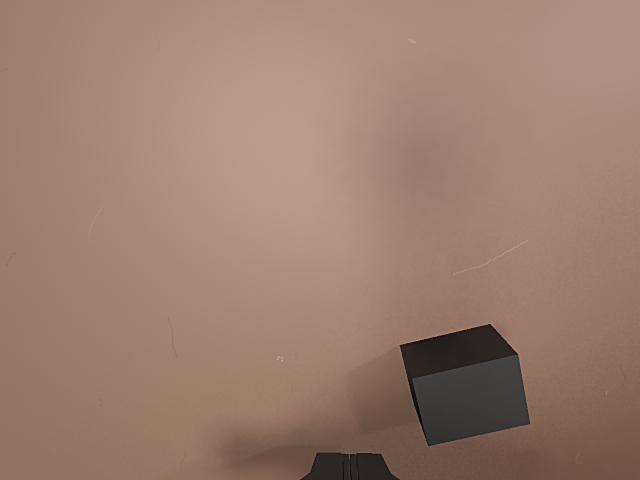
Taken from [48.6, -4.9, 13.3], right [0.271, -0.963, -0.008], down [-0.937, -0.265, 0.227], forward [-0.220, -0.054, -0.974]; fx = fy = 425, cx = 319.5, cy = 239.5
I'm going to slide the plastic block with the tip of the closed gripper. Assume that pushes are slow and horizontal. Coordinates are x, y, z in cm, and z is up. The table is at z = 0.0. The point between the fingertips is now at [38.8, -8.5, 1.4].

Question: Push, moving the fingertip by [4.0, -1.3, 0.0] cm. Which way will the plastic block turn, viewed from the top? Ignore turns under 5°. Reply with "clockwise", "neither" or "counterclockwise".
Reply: clockwise

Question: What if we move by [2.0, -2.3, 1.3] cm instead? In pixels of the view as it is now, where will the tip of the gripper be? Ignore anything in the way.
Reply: [446, 462]

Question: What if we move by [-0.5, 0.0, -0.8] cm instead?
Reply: [342, 462]

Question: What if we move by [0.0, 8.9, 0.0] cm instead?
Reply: [78, 400]
